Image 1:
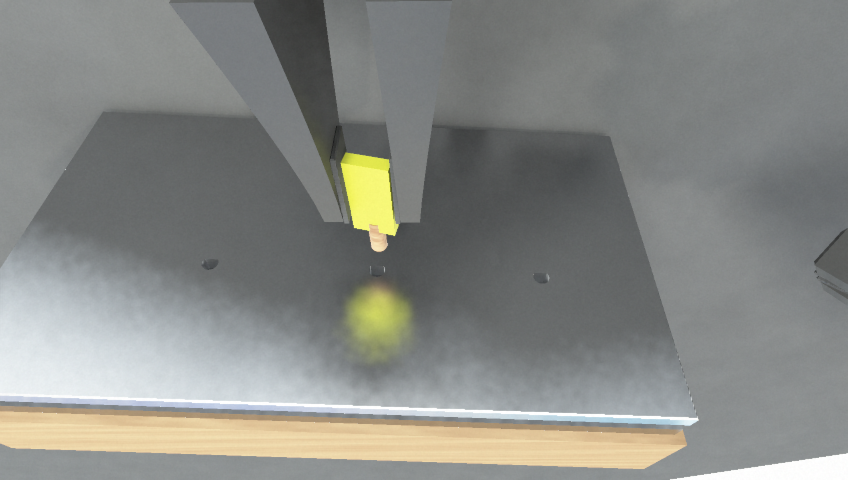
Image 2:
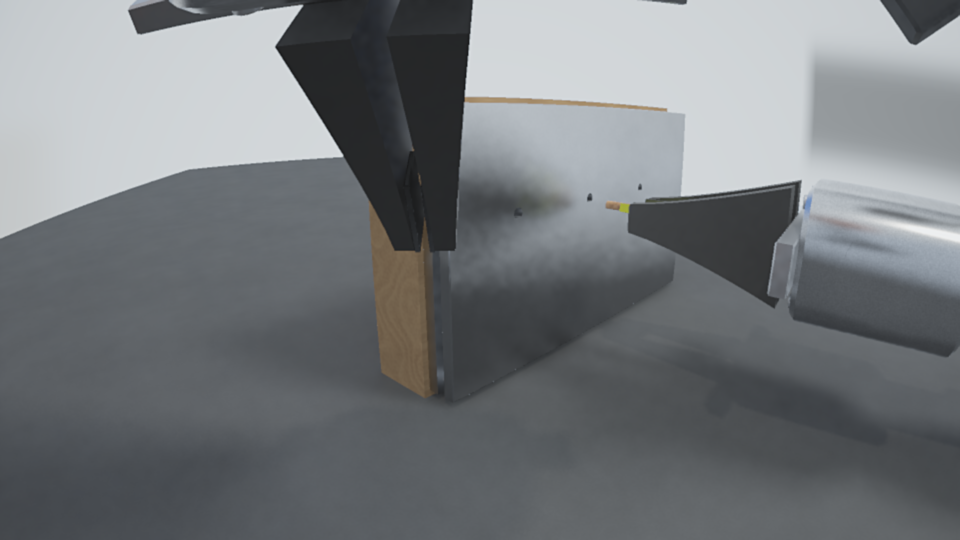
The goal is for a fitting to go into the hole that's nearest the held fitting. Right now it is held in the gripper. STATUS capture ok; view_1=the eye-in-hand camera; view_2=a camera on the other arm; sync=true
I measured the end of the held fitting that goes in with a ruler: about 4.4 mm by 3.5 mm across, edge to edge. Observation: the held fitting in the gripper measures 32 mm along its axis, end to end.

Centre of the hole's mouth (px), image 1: (376,270)
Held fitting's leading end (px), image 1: (379,245)
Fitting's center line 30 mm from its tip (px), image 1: (367,167)
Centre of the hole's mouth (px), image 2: (589,198)
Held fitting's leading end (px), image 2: (607,205)
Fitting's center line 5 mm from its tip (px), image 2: (618,207)
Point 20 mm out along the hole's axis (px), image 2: (630,204)
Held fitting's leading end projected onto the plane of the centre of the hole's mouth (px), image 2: (588,202)
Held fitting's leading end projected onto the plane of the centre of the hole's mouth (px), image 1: (380,264)

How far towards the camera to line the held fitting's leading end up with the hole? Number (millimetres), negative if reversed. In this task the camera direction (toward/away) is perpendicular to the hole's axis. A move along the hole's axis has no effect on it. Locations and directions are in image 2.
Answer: -0.5

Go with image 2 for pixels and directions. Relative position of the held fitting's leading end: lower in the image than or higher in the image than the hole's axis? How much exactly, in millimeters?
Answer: Lower, 2.0 mm

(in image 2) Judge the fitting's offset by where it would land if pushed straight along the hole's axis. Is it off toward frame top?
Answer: No

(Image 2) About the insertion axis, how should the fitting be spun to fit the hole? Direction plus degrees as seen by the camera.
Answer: CCW 13°

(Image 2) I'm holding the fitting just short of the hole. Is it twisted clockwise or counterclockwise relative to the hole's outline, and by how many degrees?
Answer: Clockwise, 13 degrees.

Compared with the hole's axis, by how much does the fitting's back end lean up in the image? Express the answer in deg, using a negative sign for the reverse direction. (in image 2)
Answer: 1

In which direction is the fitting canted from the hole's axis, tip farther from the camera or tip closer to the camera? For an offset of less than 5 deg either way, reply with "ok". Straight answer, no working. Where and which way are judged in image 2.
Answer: ok

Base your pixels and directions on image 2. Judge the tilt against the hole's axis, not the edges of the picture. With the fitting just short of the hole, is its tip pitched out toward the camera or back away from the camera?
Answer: Out toward the camera

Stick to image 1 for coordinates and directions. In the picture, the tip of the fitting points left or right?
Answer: right

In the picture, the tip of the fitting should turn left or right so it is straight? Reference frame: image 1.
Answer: left
